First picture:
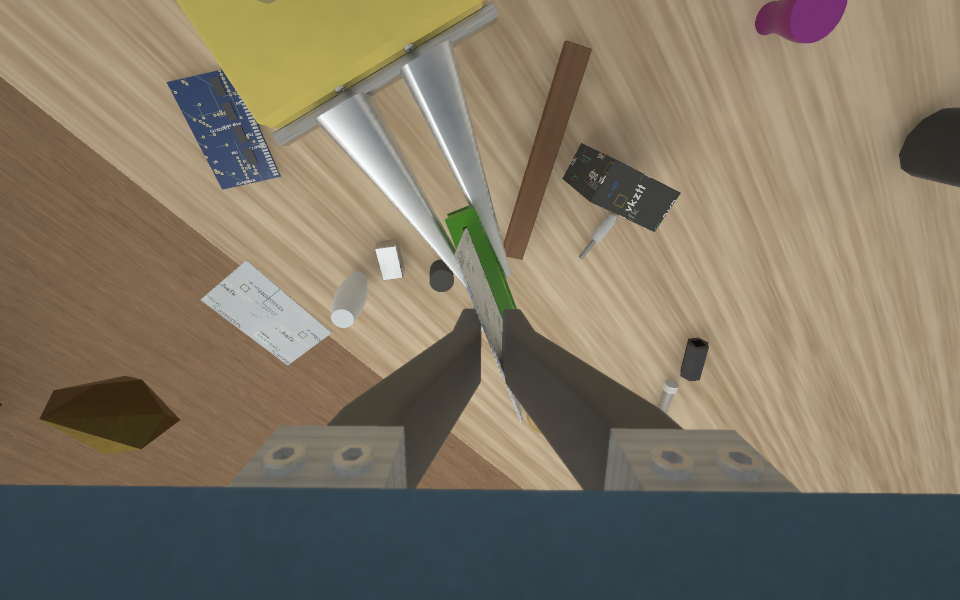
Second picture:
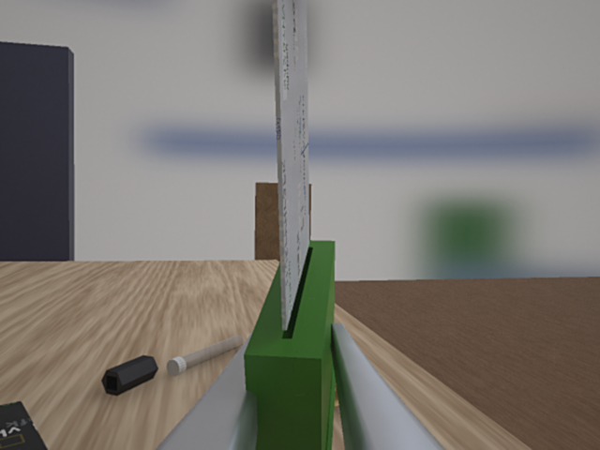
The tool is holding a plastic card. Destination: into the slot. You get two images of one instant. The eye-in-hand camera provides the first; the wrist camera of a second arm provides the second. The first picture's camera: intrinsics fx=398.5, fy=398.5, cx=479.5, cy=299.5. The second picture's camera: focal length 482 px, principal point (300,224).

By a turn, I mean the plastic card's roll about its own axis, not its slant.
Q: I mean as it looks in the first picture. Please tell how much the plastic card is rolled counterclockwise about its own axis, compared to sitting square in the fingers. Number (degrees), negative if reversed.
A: 21.6
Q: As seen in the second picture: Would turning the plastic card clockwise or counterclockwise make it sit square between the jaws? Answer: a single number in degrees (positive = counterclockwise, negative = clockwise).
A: -21.6
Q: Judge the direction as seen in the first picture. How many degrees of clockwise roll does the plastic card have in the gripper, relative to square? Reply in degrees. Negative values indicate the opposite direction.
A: -21.6
